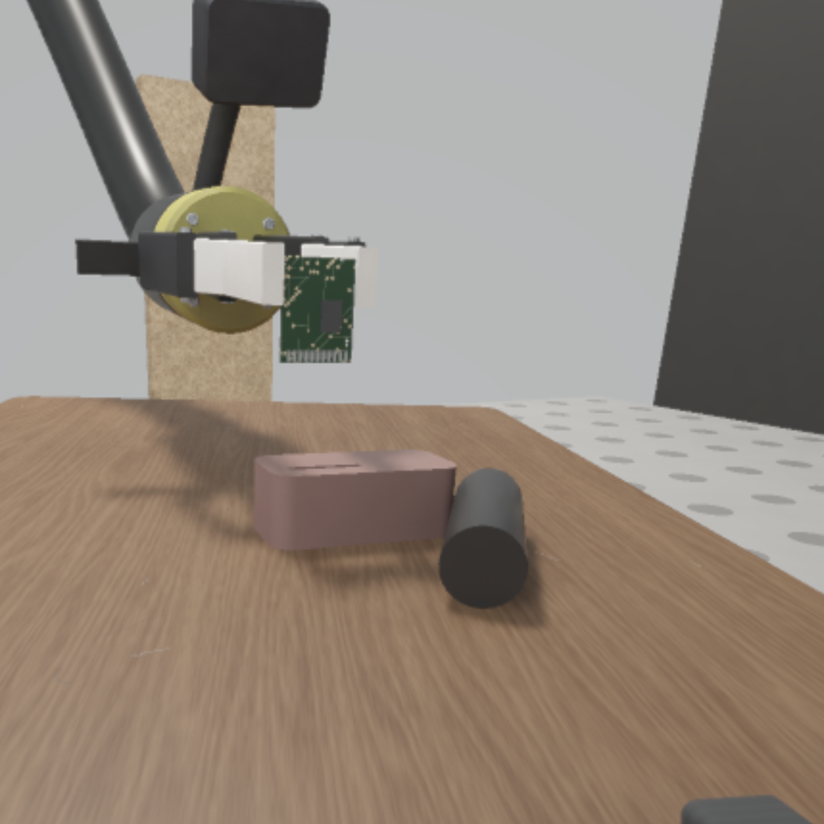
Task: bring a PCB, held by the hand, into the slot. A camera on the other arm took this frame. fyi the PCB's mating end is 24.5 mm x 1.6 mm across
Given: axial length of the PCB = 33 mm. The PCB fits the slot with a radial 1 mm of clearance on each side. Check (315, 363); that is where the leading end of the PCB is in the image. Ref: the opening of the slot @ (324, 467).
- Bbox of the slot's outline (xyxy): [286, 464, 362, 469]
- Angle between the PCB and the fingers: 88°
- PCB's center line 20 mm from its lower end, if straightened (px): (317, 298)
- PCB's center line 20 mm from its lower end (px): (317, 298)

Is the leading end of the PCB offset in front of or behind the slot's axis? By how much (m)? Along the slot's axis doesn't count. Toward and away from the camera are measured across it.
Hard to tell from this view: somewhere between 0.0060 m in front and 0.0070 m behind. A closer look or another angle would help.
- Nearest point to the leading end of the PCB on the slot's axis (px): (328, 363)
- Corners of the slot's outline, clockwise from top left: (286, 467), (358, 464), (362, 466), (289, 469)
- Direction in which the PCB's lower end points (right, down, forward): [-0.03, 0.94, 0.34]
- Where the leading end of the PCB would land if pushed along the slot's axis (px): (312, 467)
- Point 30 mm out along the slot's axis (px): (327, 378)
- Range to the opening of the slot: 27.5 cm
